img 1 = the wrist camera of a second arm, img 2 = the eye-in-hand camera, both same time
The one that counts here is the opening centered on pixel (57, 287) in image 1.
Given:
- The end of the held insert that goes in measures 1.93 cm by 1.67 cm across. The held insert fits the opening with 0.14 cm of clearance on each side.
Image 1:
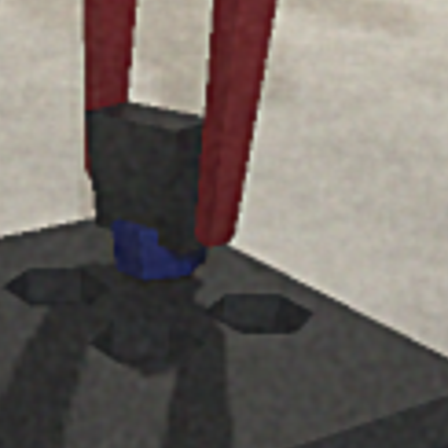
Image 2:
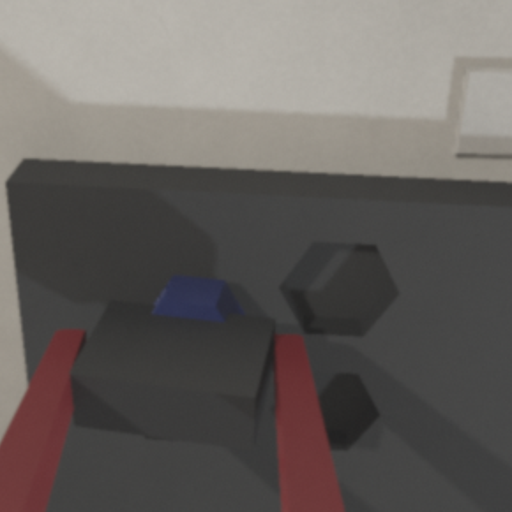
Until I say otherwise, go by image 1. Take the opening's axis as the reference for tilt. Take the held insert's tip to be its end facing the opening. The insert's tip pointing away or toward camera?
toward
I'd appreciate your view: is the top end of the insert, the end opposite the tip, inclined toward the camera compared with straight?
No
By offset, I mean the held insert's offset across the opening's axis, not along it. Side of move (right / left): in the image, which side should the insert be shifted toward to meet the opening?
Left
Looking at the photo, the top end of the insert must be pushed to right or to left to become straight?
right
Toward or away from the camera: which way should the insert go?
Toward the camera
